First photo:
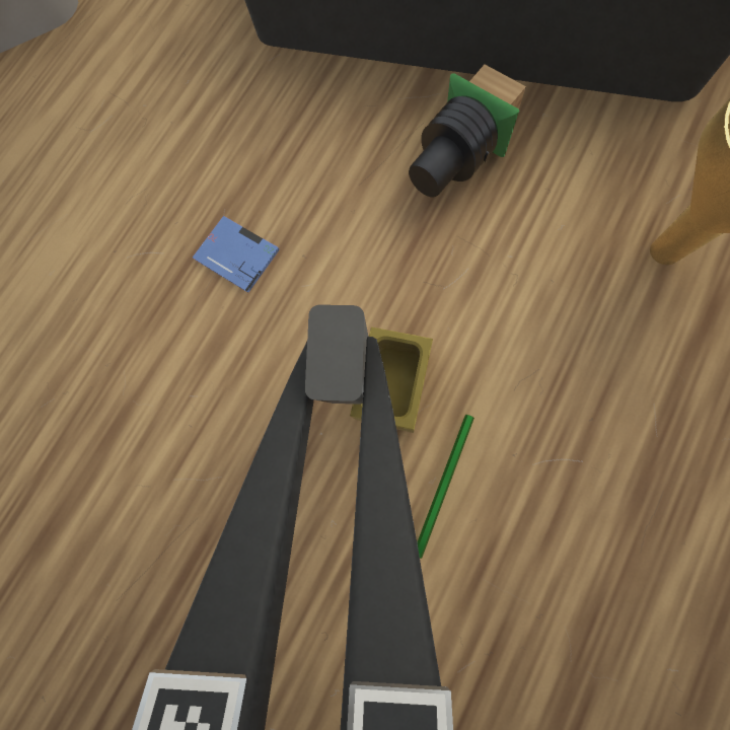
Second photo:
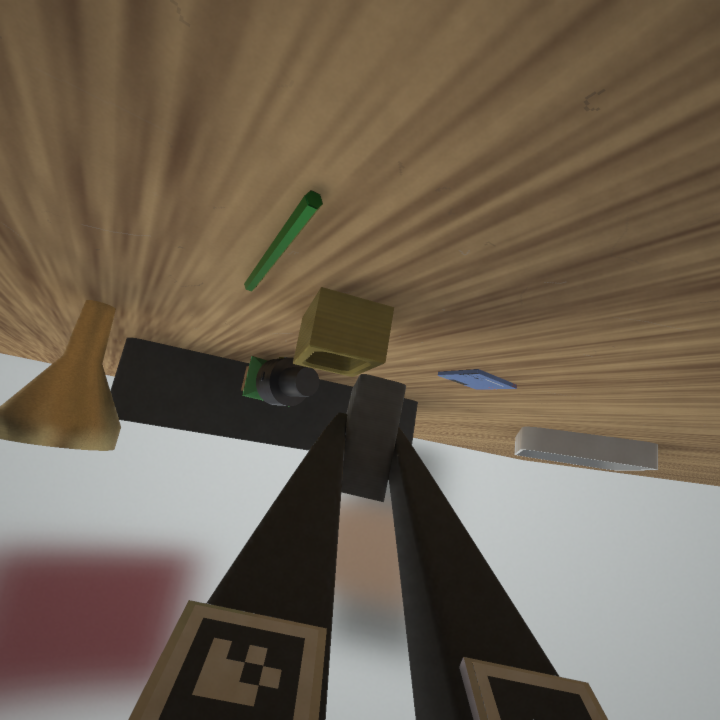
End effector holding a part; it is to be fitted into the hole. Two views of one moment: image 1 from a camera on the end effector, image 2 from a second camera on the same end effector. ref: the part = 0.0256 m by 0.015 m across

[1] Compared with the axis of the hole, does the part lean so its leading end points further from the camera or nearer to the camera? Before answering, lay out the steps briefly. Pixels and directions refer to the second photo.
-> If it were straight, the part would be seen about 81° from end-on
It's seen about 75° from end-on
Its back end leans 81 - 75 = 6° nearer to the camera, so its leading end points further from the camera
Final answer: Further
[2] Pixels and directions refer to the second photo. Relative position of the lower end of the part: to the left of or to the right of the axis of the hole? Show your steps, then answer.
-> Leading end at (377, 387), hole at (334, 363)
Gap along the axis ≈ 4.9 mm
Pushed straight in, it lands at (379, 373)
Its miss has a component of 46.3 px to the right
Scale that way ≈ 3.0 px/mm
Offset = 46.3 / 3.0 = 15.4 mm
Final answer: Right
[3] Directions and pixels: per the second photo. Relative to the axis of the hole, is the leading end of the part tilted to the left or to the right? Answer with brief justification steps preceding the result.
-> Leading end at (377, 387)
30 mm back along its center line: (357, 478)
If it were straight, that would be at (362, 479)
The difference has a component of 5.5 px to the left
At about 3.17 px/mm, that's 5.5 / 3.17 = 1.7 mm
Its back end leans asin(1.7 / 30) = 3° that way, so its leading end points to the right
Final answer: Right
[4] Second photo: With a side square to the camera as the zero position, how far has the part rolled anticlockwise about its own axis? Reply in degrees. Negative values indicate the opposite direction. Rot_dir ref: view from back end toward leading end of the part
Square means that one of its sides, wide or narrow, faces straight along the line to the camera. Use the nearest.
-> -7
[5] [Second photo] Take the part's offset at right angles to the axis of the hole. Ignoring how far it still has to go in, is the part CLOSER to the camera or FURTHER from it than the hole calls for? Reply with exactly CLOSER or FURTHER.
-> FURTHER
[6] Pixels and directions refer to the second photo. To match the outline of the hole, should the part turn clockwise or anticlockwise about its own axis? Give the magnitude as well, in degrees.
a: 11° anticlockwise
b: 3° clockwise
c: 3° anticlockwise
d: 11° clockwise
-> d
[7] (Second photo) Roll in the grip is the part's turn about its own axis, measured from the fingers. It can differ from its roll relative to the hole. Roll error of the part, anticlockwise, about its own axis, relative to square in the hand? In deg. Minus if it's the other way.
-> 0
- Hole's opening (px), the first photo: (391, 376)
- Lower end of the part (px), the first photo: (346, 367)
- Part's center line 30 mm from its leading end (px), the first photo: (337, 354)
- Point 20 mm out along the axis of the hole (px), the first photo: (389, 364)
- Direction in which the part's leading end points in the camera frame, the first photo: [0.04, 0.12, 0.99]
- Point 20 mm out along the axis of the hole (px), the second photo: (323, 424)
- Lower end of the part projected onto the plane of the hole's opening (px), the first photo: (348, 370)
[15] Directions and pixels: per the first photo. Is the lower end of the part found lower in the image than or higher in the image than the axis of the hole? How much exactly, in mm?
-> Higher, 2.8 mm
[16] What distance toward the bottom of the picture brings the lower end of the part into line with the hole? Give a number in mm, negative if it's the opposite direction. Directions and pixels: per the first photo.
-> 2.8
